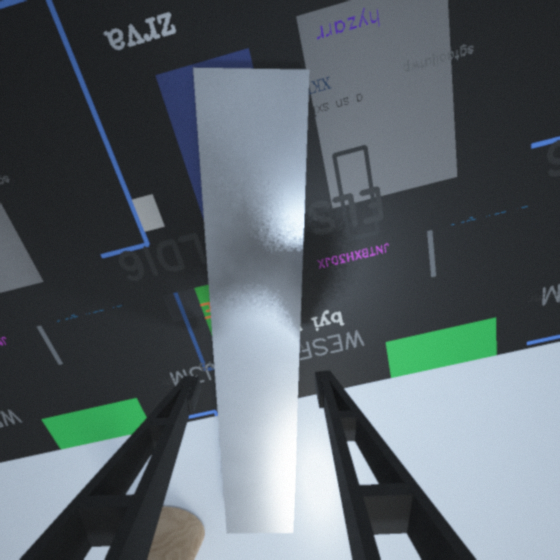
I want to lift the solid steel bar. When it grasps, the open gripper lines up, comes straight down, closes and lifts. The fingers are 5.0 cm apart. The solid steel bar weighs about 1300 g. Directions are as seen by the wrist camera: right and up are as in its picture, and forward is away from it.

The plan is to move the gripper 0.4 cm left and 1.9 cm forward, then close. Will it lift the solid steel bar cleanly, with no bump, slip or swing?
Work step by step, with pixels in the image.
Open fingertips: (201, 369) and (302, 365)
Their height above the table: 2.0 cm
Way in: clear.
Between the pads: nothing. They close 0.5 cm short of it.
Answer: No.

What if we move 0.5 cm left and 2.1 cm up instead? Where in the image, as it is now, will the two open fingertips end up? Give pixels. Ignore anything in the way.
(189, 335) and (303, 331)

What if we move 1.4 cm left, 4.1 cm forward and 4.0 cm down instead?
(193, 430) and (282, 426)
